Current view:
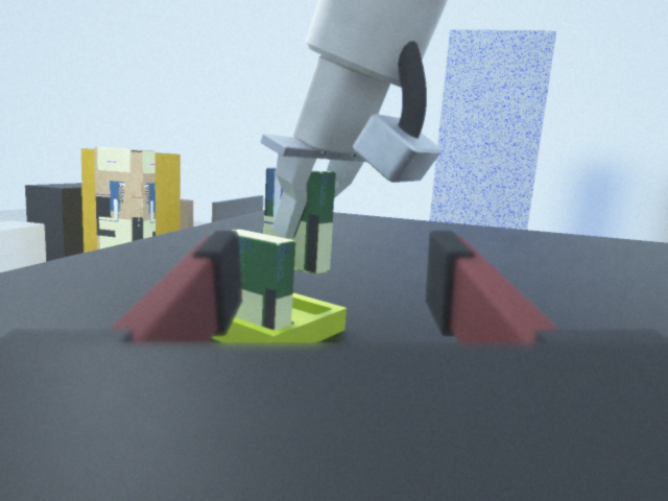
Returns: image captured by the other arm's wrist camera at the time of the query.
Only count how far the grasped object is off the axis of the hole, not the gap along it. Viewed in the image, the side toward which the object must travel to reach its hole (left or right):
Right

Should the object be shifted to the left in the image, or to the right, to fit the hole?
It should be shifted to the right.

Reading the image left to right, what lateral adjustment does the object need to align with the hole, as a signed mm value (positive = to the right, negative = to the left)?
+1 mm
